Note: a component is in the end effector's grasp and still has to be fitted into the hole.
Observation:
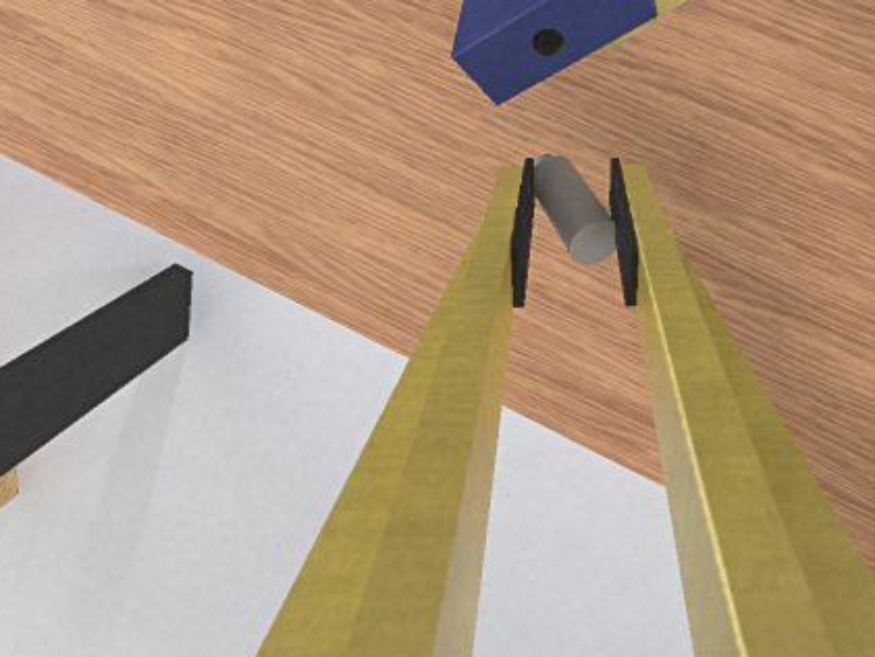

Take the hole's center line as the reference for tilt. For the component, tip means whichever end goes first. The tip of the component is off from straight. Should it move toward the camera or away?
toward
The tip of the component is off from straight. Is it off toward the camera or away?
away
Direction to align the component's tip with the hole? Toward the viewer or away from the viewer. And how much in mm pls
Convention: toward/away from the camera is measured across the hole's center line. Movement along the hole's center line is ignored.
Toward, 30.4 mm
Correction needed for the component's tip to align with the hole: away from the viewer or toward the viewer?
Toward
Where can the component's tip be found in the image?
[544, 164]
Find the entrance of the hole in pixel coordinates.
[548, 42]
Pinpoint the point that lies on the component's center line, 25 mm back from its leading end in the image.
[586, 229]
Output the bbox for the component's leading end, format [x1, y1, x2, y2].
[532, 153, 556, 175]
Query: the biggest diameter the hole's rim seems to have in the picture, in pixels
32 px
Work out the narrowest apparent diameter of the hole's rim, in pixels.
27 px
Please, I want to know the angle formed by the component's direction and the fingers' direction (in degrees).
24°
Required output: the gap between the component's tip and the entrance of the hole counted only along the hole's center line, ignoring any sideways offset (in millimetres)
3.1 mm
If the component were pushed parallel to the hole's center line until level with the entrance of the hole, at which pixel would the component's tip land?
[544, 155]
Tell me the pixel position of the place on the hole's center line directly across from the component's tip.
[548, 51]
